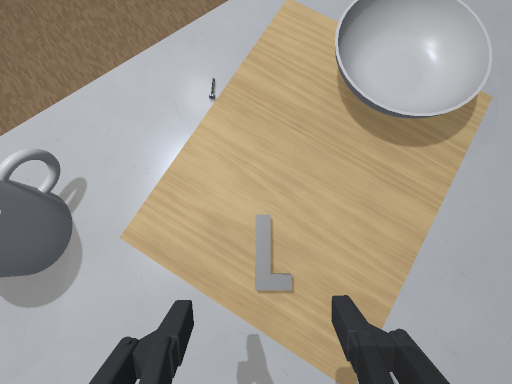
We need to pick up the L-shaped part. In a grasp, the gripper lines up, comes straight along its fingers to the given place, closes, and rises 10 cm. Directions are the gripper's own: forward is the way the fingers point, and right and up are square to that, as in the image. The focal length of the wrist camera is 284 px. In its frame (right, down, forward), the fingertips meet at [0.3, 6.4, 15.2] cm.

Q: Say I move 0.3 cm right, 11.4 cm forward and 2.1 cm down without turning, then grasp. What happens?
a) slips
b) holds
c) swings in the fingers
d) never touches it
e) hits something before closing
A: d
